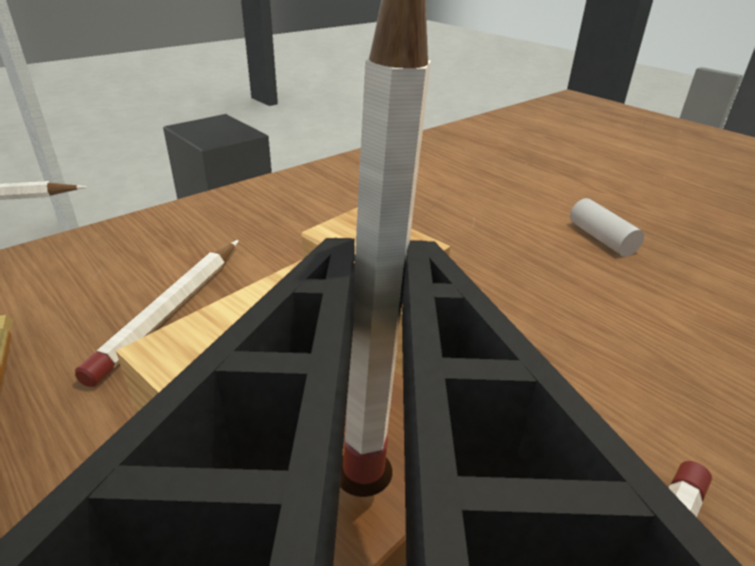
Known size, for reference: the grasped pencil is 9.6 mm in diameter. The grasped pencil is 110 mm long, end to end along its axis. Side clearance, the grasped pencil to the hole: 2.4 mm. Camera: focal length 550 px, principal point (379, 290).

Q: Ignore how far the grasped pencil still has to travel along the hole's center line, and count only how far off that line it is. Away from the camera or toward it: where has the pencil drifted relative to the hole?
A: Toward it

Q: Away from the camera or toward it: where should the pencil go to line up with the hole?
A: Away from it

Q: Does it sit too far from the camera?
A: No.

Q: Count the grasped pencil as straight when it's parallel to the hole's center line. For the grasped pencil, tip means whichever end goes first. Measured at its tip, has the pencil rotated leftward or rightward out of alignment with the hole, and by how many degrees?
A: Leftward, 2°

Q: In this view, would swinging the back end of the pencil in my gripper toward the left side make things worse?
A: No
